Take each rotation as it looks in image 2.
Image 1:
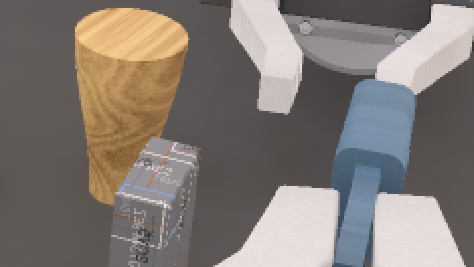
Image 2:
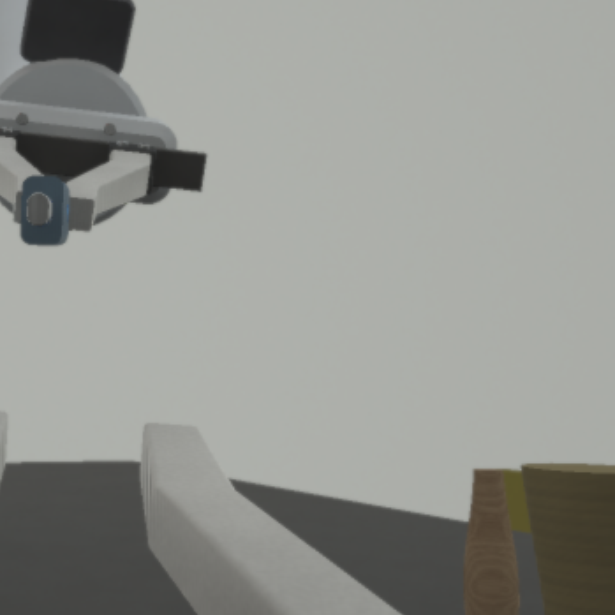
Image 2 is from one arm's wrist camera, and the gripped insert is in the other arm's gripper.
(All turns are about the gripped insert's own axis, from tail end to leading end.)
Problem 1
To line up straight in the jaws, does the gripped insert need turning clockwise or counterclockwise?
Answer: Clockwise
